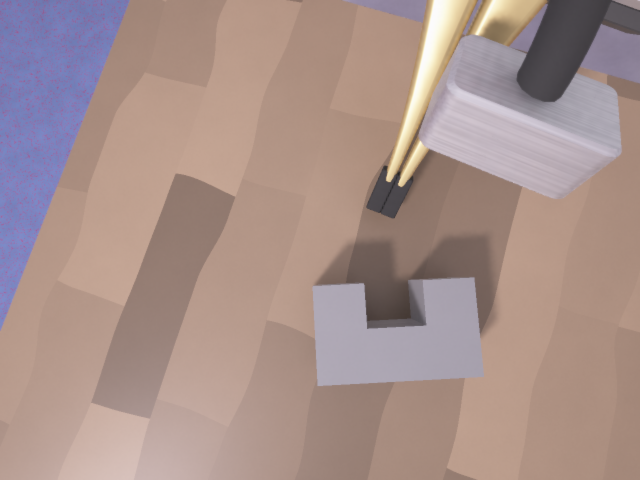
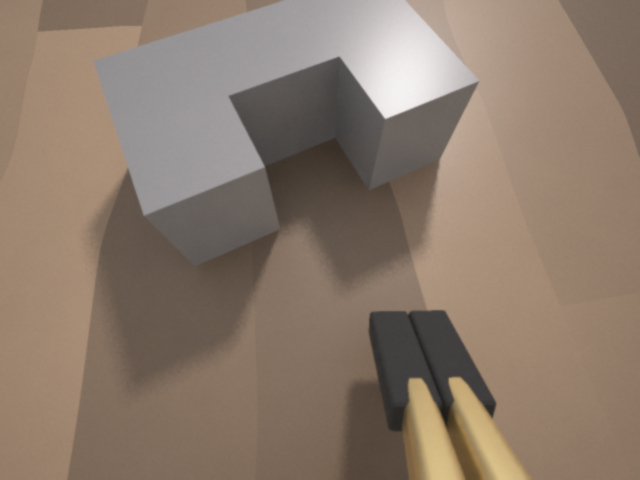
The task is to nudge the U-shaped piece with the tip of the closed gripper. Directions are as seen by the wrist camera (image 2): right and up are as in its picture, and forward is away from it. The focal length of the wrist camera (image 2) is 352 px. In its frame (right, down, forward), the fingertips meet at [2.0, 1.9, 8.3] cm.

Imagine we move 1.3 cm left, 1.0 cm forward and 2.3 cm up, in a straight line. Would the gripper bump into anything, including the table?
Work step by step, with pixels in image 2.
Path of the gripper's tip: [406, 321] to [346, 225]
Height above the table: 1.2 cm to 1.2 cm
Nothing is in the way.
Answer: No
